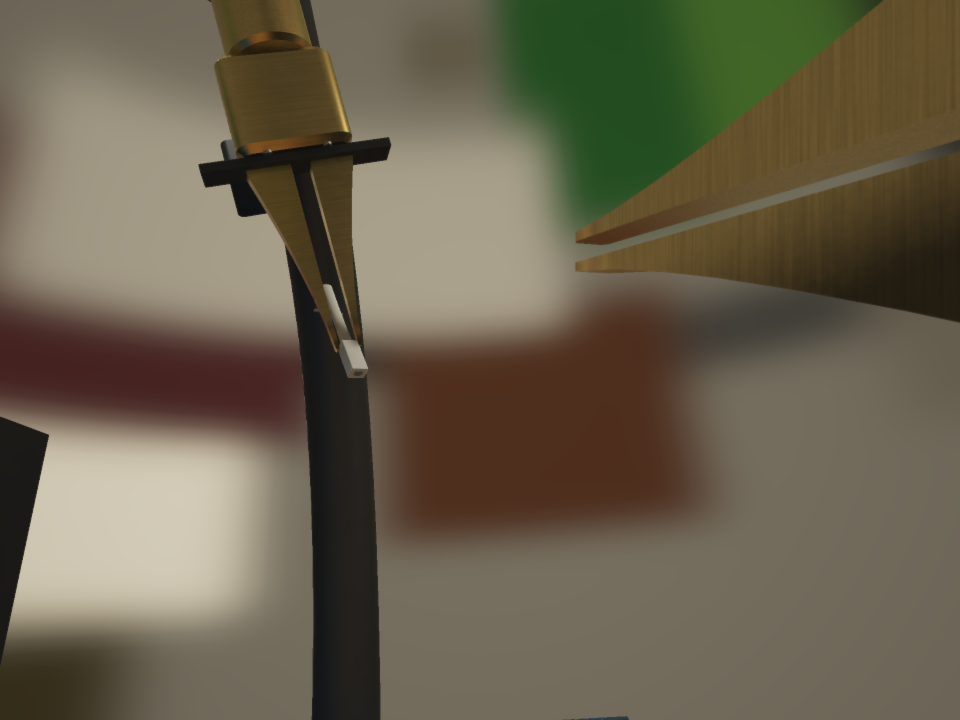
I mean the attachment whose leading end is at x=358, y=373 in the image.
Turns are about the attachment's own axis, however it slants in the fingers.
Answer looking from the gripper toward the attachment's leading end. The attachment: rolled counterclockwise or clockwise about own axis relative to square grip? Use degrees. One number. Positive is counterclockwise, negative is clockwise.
+23
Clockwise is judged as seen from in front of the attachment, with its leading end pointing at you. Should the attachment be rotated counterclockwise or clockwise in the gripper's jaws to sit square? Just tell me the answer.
counterclockwise
